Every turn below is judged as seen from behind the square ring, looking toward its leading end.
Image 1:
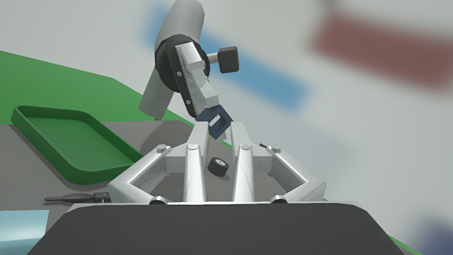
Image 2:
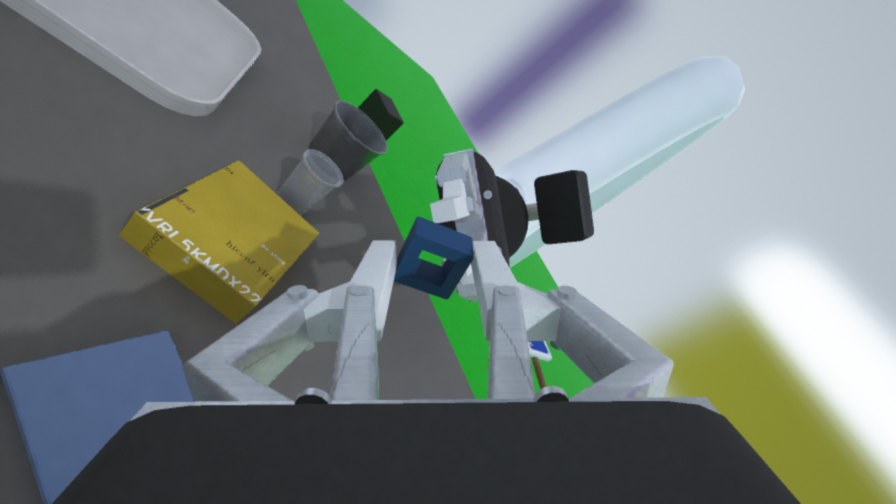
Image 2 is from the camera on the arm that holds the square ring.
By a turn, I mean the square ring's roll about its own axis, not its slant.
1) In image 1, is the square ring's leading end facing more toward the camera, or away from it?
Toward

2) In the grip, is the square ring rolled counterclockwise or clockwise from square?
Clockwise

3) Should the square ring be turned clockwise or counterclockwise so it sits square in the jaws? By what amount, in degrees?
Counterclockwise, 23°
